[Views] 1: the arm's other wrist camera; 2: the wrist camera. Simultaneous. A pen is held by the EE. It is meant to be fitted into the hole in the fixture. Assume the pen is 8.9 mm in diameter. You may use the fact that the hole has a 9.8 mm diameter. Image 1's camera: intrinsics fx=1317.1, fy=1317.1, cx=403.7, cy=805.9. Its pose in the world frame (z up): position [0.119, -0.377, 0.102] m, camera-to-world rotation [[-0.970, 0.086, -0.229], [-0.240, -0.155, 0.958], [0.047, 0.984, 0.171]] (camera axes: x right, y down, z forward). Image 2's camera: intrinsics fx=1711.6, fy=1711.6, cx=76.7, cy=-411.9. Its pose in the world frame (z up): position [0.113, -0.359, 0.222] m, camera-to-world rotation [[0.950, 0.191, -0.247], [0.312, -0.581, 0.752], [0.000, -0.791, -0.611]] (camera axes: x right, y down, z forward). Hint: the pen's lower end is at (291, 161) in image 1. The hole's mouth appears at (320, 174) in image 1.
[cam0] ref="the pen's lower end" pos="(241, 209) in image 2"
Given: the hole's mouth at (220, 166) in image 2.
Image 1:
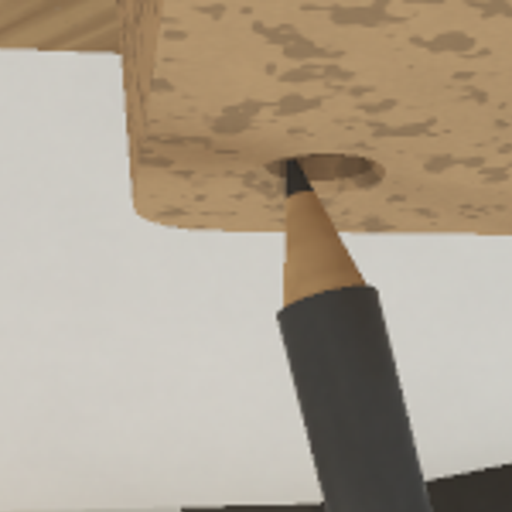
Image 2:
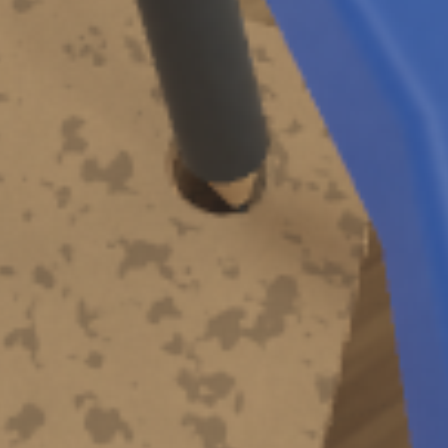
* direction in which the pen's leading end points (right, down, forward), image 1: [-0.25, -0.96, -0.15]
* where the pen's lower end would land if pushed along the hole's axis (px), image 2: (241, 210)
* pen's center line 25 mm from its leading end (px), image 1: (366, 459)
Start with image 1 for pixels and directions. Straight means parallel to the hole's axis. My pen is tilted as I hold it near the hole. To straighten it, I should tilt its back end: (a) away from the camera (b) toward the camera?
a
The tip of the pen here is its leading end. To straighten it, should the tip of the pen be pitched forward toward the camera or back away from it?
The tip should be pitched forward toward the camera.
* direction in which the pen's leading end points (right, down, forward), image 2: [0.20, 0.77, 0.60]
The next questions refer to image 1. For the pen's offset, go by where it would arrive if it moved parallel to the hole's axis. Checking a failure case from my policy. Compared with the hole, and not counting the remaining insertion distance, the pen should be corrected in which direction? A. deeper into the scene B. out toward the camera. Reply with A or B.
A
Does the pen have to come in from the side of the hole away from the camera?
No
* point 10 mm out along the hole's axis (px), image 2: (225, 108)
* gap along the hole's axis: 0 mm
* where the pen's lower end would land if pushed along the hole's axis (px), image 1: (291, 158)
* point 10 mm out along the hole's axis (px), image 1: (327, 295)
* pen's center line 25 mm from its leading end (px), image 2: (202, 58)
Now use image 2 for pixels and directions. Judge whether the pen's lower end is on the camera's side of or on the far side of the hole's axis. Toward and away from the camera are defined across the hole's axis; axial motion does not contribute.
camera's side
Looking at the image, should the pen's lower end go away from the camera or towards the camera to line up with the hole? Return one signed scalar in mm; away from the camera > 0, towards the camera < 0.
5
